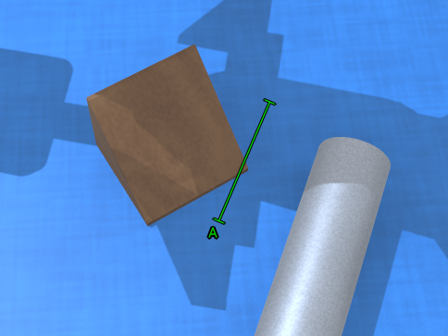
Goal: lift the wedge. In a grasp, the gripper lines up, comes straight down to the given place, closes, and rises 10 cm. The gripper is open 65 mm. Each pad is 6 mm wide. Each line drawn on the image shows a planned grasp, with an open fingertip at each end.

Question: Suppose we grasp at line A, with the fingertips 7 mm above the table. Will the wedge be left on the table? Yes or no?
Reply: Yes
